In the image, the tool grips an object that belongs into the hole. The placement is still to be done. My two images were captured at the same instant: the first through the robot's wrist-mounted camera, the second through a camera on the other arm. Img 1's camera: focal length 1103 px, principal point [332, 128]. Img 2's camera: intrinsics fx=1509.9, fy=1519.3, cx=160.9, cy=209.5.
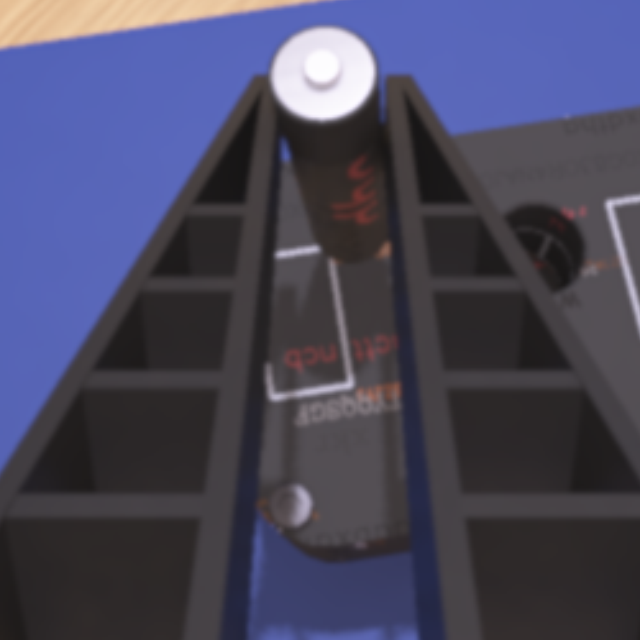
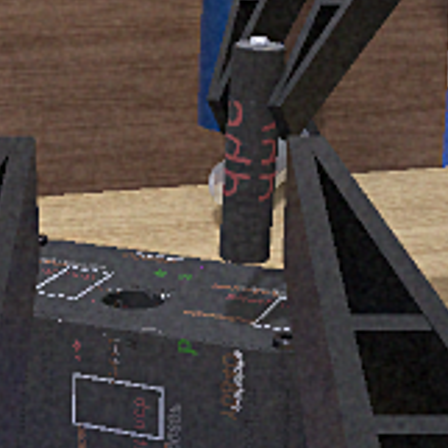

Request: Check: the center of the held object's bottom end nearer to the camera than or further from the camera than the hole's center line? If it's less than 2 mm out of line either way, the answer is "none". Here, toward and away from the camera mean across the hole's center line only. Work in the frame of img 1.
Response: nearer
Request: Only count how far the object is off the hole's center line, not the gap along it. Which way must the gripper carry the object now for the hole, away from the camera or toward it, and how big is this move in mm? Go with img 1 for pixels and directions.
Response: Away from the camera, 7 mm.
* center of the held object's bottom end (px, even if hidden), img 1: [351, 225]
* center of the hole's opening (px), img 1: [538, 248]
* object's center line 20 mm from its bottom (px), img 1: [340, 168]
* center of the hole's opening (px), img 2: [133, 298]
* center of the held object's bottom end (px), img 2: [243, 258]
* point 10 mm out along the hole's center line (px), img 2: [133, 253]
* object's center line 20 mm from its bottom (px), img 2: [250, 163]
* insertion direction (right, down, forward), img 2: [-0.02, 0.97, 0.26]
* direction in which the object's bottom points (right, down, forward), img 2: [-0.06, 0.96, 0.28]
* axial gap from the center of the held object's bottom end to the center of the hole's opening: 1.3 cm
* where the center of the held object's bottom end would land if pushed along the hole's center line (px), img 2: [241, 319]
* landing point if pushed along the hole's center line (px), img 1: [353, 256]
